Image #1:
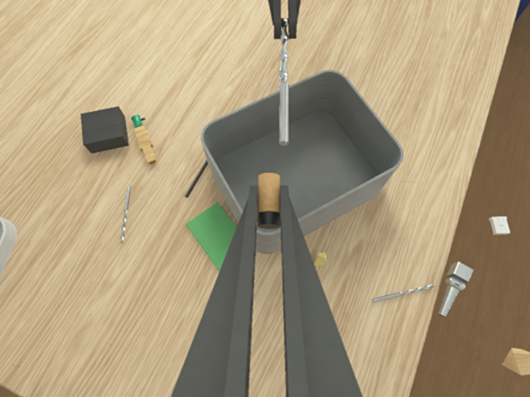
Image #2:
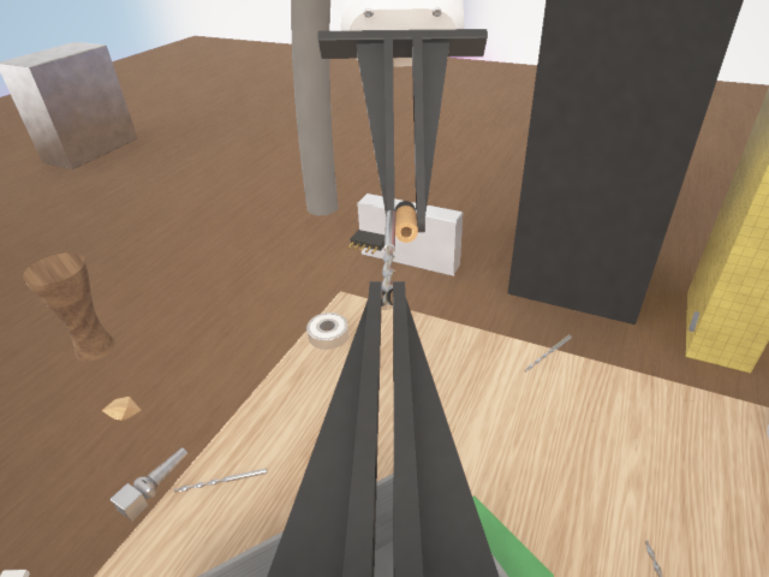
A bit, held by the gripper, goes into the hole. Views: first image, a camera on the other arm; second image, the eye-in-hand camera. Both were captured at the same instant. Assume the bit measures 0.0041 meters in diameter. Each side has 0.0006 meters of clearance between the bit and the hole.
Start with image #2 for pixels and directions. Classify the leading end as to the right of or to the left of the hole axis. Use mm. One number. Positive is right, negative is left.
-6.4
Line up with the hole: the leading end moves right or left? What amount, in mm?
6.4 mm right
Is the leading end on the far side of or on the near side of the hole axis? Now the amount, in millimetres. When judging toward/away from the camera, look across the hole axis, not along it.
13.9 mm to the near side
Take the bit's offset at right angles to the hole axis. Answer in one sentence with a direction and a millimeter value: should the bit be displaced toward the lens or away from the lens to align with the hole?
It should be displaced 13.9 mm away from the lens.
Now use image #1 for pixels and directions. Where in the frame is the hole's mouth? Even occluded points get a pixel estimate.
(269, 176)
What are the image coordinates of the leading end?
(283, 144)
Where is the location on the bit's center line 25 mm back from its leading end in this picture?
(284, 94)
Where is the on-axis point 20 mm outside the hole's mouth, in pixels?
(269, 138)
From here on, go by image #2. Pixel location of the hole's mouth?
(406, 232)
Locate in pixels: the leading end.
(391, 214)
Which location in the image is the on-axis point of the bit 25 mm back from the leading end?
(389, 242)
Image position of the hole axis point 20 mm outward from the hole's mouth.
(407, 254)
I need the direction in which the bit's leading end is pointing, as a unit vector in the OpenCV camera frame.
[0.01, -0.53, 0.85]
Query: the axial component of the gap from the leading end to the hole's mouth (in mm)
10.3
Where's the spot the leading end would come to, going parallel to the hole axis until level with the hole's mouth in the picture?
(391, 204)
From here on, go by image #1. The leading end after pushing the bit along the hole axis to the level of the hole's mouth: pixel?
(284, 165)
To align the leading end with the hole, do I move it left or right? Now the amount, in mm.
6.8 mm left
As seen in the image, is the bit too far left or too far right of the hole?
Too far right
